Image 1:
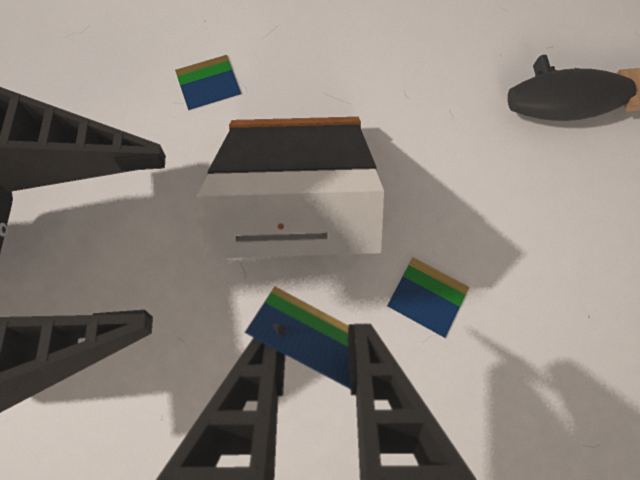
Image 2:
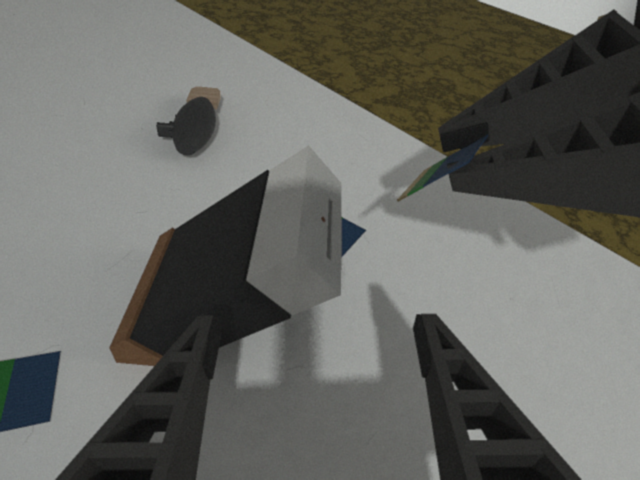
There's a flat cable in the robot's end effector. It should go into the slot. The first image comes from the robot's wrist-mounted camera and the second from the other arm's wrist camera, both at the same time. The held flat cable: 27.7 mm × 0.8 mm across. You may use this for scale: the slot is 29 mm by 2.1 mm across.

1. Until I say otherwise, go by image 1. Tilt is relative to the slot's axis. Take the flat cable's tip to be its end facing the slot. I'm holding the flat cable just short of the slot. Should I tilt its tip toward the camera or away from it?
Toward the camera.
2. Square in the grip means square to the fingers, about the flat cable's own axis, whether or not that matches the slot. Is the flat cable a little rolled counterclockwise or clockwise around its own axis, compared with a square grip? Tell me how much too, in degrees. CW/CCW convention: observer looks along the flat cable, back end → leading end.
Clockwise, 27°
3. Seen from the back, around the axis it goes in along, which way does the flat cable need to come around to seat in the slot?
Counterclockwise
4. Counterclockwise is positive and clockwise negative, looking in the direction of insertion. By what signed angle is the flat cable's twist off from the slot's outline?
-27°
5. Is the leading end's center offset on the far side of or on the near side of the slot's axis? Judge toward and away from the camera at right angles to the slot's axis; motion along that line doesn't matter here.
Far side
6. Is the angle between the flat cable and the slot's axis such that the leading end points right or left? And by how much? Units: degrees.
Right, 12°
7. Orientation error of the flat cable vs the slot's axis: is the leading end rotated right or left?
Right
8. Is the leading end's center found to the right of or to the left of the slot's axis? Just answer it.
Right
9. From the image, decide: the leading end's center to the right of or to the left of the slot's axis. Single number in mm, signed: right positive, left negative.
11
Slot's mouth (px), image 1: (281,237)
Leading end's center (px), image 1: (318,311)
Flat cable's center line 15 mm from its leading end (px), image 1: (308,338)
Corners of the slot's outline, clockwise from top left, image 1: (235,236), (327,233), (327,239), (236,242)
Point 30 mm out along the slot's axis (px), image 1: (276,292)
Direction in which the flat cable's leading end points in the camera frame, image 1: [0.16, -0.30, 0.94]
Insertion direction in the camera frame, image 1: [-0.03, -0.47, 0.88]
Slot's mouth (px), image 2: (330,227)
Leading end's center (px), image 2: (411,184)
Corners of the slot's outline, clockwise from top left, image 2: (329,198), (332,201), (330,260), (327,256)
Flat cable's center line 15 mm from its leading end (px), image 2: (449,163)
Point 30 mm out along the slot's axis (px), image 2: (409,186)
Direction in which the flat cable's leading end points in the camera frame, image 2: [-0.65, 0.36, 0.67]
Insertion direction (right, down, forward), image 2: [-0.80, 0.40, 0.45]
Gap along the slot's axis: 28 mm
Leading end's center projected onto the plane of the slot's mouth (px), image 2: (343,220)
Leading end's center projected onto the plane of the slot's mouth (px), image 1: (316,258)
